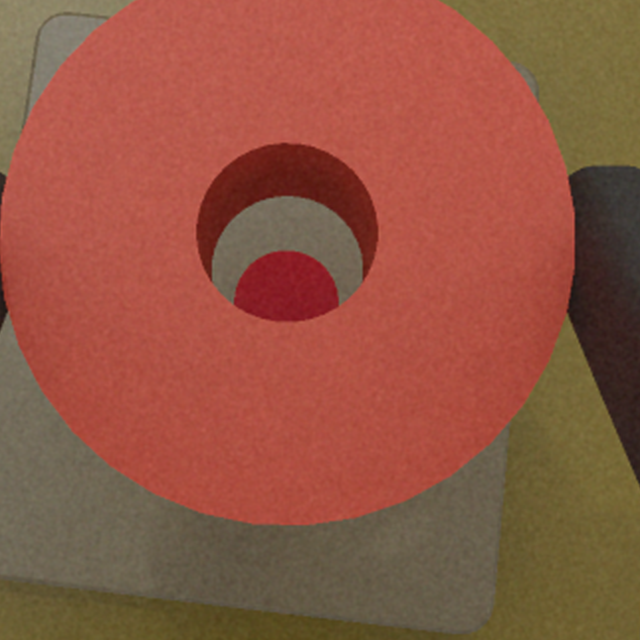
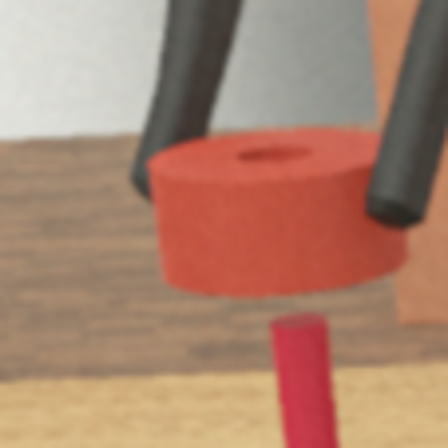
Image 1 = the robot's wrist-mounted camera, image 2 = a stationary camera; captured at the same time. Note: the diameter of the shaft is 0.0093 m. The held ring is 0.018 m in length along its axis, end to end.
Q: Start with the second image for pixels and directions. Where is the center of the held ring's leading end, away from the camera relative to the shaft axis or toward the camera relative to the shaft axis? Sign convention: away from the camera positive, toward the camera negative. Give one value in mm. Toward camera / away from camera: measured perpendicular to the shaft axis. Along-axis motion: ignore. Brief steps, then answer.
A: Leading end at (286, 267), shaft at (298, 320)
Gap along the axis ≈ 8.9 mm
Pushed straight on, it lands at (292, 322)
Its miss has a component of 1.6 px toward the camera
Scale that way ≈ 1.52 px/mm
Offset = 1.6 / 1.52 = 1.1 mm
Final answer: -1.1
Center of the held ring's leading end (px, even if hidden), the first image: (287, 270)
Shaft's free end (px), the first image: (286, 301)
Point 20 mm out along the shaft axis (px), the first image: (286, 267)
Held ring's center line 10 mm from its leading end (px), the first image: (287, 250)
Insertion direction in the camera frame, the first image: [0.00, 0.16, 0.99]
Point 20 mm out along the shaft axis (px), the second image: (285, 196)
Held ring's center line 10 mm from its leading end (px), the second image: (280, 205)
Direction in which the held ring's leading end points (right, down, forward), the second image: [0.04, 0.93, 0.37]
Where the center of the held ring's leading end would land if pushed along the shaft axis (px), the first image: (287, 285)
